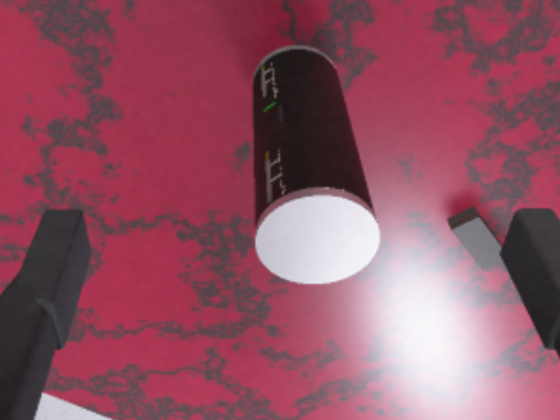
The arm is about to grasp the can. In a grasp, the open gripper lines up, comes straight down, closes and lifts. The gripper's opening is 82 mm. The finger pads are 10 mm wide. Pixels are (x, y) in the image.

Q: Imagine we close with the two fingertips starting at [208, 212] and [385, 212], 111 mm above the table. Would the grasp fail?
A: No
